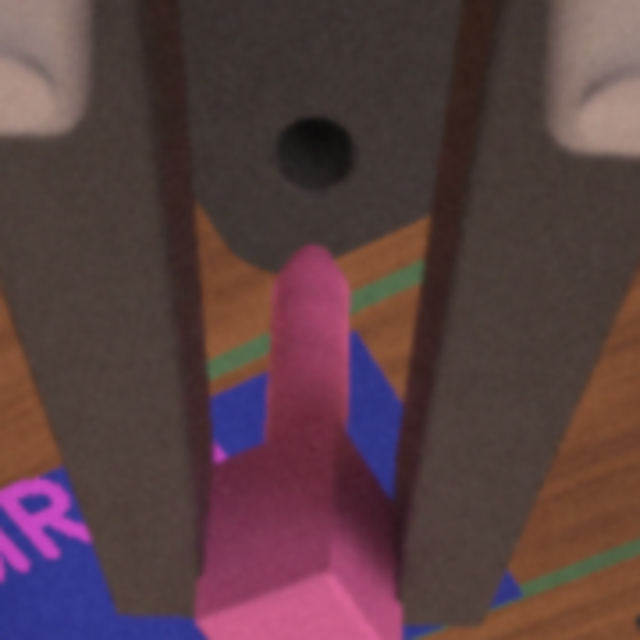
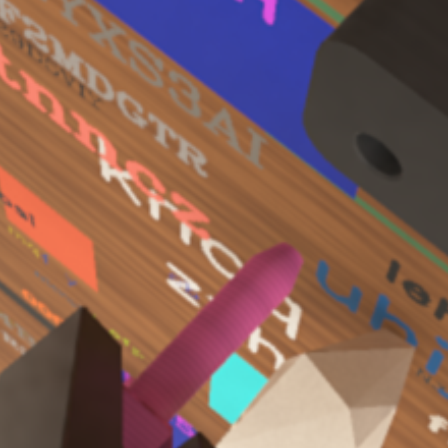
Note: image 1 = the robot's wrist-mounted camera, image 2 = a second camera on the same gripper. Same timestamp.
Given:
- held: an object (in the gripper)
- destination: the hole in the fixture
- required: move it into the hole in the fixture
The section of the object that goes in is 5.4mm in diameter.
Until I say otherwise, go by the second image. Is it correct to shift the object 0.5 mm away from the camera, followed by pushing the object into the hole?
Yes. It's already straight, so go ahead.
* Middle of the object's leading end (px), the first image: (311, 263)
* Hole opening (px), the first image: (314, 156)
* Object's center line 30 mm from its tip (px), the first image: (301, 566)
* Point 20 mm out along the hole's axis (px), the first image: (309, 319)
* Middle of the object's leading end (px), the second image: (292, 252)
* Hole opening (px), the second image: (376, 157)
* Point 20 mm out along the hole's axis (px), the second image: (254, 290)
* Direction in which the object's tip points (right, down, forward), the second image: [0.67, -0.71, 0.22]
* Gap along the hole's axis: 14.4 mm
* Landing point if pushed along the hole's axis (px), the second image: (379, 156)
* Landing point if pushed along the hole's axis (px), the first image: (315, 149)
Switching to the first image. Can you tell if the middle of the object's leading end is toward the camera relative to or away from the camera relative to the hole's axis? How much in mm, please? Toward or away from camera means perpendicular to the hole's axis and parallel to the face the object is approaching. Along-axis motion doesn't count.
Toward, 0.6 mm
